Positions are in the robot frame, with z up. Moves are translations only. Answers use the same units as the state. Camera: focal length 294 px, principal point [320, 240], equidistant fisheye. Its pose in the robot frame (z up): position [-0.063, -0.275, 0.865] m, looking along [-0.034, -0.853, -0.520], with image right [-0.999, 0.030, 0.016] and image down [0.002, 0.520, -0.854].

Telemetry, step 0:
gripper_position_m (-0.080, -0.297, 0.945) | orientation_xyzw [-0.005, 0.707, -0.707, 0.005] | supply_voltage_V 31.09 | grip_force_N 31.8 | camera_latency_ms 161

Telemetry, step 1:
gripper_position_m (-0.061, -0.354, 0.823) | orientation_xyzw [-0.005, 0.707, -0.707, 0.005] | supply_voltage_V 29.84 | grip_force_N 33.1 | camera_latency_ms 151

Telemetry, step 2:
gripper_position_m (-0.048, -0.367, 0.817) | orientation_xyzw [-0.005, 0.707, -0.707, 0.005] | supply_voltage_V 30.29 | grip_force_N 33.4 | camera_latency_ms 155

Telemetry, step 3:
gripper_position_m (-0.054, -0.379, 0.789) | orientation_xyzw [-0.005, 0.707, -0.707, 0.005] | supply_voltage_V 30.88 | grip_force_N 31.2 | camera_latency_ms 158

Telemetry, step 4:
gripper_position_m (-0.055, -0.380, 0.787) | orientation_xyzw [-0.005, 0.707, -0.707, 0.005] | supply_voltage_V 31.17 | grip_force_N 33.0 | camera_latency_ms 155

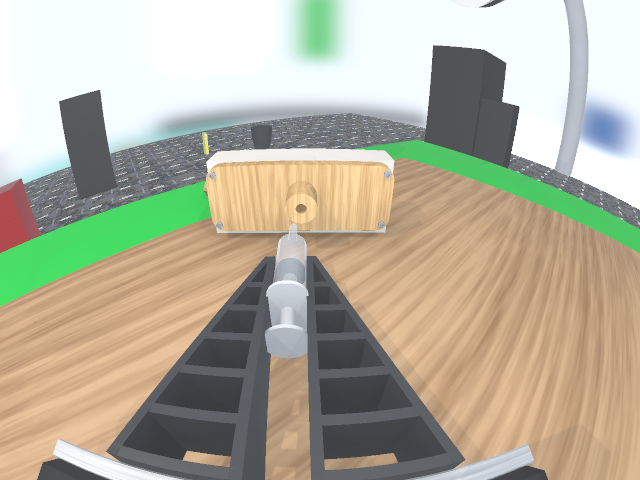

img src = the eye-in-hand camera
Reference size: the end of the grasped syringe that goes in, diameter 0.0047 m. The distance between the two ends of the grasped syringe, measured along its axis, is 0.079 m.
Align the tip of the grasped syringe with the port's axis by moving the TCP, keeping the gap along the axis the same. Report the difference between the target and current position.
(-0.003, 0.000, 0.000)
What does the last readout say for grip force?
33.0 N
